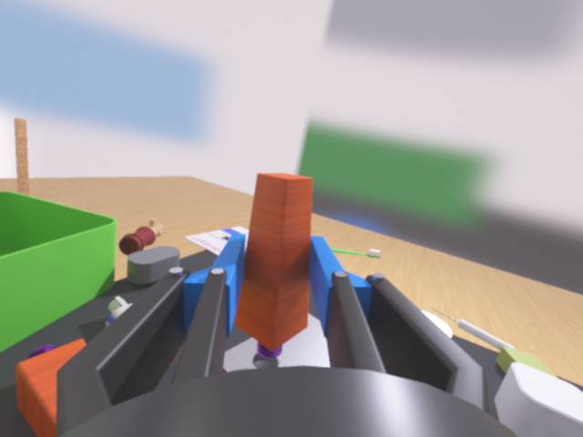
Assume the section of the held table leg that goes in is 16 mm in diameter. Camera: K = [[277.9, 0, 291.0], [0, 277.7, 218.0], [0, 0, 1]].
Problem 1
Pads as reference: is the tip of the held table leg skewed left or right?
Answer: Left

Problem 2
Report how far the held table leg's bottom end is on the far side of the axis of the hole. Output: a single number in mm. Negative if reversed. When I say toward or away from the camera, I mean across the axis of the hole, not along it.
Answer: -4

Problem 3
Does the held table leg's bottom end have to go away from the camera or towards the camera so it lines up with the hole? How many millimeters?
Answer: Away, 4 mm

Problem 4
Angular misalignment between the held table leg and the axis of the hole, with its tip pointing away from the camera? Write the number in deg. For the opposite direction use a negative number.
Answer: 0

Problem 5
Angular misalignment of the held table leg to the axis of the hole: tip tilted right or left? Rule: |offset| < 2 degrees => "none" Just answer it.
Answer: Right

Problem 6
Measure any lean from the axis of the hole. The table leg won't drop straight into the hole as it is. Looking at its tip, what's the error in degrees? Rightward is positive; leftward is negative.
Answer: +6°
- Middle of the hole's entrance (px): [265, 360]
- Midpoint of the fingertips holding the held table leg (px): [277, 253]
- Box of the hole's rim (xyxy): [252, 351, 278, 370]
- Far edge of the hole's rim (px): [267, 351]
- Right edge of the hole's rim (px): [278, 363]
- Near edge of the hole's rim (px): [263, 370]
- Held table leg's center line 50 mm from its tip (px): [276, 275]
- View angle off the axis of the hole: 48 degrees
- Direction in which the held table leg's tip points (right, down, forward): [-0.10, 0.96, 0.24]
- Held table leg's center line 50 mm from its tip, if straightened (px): [285, 277]
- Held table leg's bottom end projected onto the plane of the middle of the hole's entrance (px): [266, 365]
